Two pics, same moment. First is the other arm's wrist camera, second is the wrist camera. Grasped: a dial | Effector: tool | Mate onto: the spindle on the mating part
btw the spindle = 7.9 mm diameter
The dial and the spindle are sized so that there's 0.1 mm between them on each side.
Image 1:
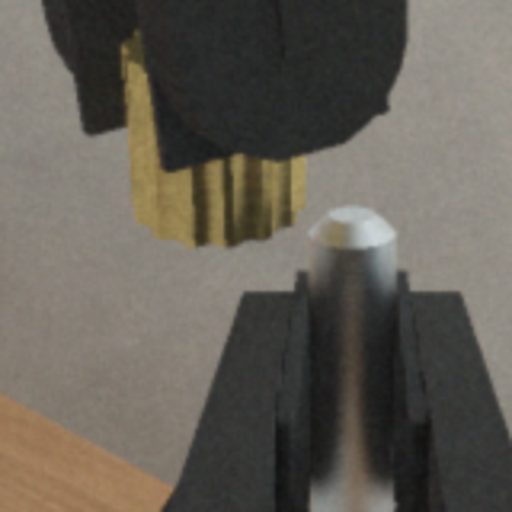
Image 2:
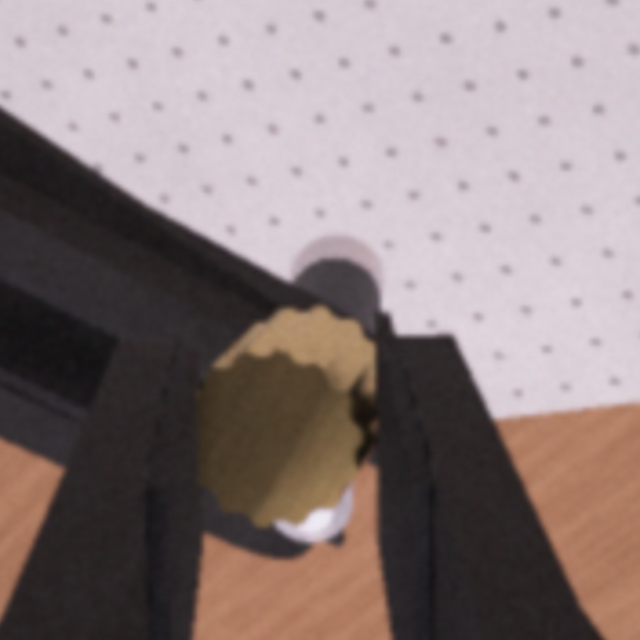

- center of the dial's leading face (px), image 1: [219, 204]
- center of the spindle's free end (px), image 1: [351, 214]
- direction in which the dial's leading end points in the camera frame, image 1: [0.00, 0.90, 0.44]
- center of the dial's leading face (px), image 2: [310, 388]
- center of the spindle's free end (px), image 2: [308, 510]
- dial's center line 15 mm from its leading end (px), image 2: [271, 439]
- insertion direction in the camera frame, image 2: [0.06, -0.23, 0.97]
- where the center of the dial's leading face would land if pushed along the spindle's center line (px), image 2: [312, 376]
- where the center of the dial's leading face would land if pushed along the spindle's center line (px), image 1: [219, 238]
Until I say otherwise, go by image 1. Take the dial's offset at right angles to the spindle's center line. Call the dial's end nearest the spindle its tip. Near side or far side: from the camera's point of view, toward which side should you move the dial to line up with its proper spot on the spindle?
Far side
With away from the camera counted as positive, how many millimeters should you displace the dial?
5.8 mm
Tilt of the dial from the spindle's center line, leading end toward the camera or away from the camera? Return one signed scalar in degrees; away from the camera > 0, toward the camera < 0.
11
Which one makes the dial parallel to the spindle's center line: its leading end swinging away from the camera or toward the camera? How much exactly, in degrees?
toward, 11°
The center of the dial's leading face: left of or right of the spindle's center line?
left
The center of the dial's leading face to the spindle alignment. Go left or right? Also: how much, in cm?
right, 1.17 cm
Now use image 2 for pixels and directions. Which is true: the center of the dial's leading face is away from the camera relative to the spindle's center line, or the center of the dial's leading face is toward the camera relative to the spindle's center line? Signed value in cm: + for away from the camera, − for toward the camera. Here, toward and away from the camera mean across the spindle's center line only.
-1.30
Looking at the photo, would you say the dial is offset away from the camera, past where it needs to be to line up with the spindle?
No
